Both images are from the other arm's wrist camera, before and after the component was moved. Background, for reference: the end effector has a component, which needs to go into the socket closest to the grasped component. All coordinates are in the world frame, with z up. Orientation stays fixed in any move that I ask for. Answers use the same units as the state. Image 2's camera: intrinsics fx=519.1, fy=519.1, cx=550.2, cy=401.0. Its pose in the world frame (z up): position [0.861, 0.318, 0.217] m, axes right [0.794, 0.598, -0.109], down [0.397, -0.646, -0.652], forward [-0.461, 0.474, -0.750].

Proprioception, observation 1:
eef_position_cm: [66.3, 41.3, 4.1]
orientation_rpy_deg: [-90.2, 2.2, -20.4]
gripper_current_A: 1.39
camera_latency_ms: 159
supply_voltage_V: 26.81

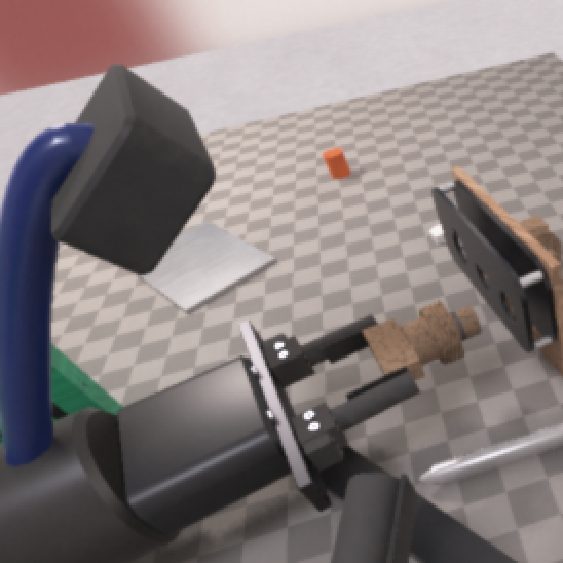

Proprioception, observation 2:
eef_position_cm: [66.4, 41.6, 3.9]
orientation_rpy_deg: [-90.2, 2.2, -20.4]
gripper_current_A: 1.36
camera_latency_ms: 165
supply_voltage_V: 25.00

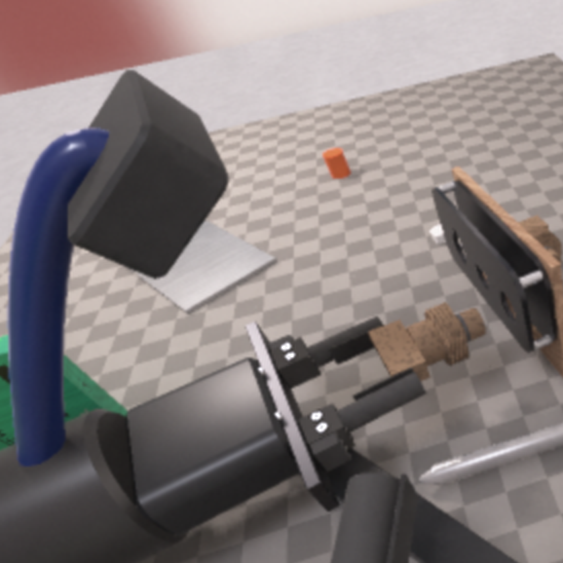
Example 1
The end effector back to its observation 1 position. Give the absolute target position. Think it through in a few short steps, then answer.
Now at [66.4, 41.6, 3.9]
Move by [-0.1, -0.3, 0.2]
x: 66.4 - 0.1 = 66.3
y: 41.6 - 0.3 = 41.3
z: 3.9 + 0.2 = 4.1
Final answer: [66.3, 41.3, 4.1]
